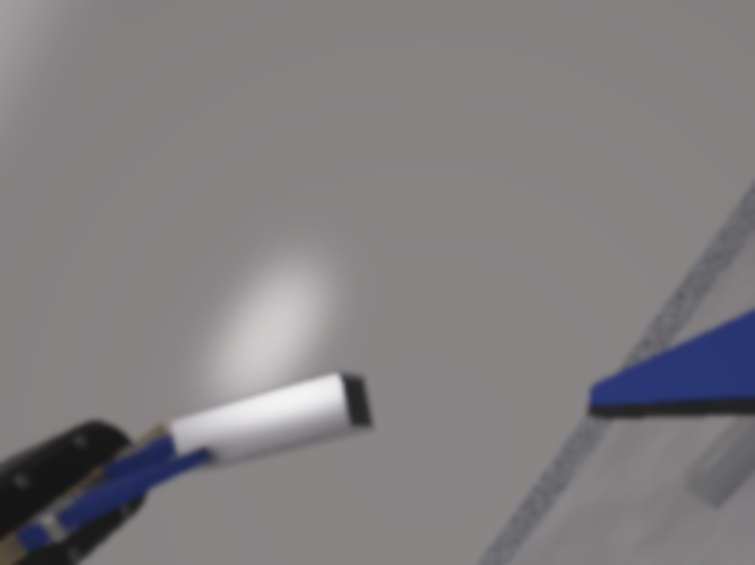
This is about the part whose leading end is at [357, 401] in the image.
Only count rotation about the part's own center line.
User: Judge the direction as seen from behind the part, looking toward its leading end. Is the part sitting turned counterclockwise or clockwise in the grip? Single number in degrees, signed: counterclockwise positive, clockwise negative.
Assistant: 24.7

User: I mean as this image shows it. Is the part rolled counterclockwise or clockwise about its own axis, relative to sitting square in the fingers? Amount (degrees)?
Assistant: 24.7° clockwise

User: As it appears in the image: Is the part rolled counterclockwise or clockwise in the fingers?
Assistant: clockwise

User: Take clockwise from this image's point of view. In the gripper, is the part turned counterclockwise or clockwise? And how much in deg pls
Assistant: 24.7° clockwise
